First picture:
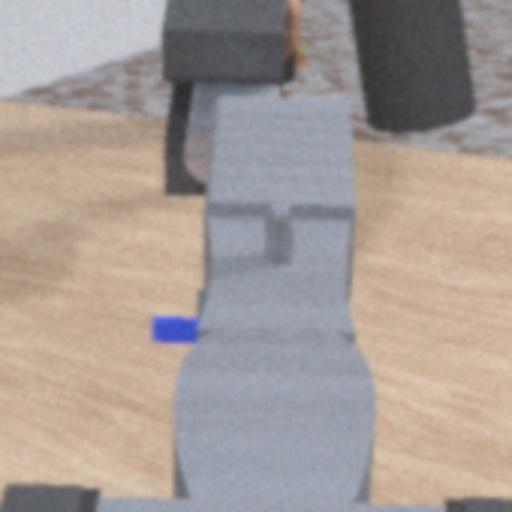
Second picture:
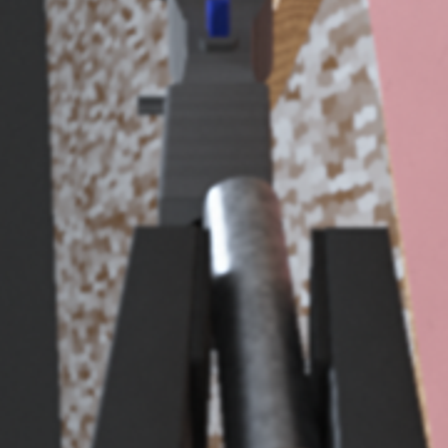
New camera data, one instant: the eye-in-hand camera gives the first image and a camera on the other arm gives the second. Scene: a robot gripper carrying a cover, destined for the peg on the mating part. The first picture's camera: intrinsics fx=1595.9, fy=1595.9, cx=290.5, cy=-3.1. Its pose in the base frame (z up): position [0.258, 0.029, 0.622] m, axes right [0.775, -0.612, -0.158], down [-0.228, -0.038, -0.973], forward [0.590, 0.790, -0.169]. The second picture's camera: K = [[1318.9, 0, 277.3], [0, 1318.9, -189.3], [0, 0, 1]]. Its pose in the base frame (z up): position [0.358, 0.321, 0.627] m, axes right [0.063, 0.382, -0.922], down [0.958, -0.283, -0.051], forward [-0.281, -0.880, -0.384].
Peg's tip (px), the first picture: (230, 156)
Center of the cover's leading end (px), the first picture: (281, 142)
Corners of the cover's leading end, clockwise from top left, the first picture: (214, 93), (351, 97), (346, 189), (214, 186)
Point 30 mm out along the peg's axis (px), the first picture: (217, 302)
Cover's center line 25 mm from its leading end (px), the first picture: (277, 275)
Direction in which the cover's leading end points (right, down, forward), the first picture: [0.01, -0.47, 0.88]
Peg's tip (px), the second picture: (242, 218)
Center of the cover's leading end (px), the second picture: (216, 255)
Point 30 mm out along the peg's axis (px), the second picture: (223, 61)
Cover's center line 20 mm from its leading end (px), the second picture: (218, 142)
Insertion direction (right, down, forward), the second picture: [0.11, 0.39, -0.91]
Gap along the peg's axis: 1 mm
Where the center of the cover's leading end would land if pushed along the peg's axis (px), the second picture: (216, 264)
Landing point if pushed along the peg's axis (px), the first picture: (281, 137)
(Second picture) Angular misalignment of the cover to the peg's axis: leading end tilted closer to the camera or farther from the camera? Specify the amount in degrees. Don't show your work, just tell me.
0.5 degrees closer
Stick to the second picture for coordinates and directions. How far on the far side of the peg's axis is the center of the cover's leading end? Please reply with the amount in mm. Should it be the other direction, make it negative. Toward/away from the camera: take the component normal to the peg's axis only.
6
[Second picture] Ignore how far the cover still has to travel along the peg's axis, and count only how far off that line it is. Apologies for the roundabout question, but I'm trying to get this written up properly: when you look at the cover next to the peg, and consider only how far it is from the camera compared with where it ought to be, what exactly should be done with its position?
Move it closer to the camera
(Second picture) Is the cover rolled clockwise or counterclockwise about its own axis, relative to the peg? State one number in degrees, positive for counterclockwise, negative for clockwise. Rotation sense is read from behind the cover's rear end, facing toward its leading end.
0.0
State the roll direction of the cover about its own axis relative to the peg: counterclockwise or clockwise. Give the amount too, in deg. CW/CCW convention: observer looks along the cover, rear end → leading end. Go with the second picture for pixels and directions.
0.0 degrees
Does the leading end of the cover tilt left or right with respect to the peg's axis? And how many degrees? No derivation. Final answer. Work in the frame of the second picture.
4.4 degrees left
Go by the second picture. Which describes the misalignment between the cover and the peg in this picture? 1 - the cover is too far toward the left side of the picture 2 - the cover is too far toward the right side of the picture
1
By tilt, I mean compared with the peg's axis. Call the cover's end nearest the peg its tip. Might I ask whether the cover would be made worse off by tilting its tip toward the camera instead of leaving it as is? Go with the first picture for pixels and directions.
Yes
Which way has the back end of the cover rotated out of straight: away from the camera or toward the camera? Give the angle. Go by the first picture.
Away from the camera, 4.5°
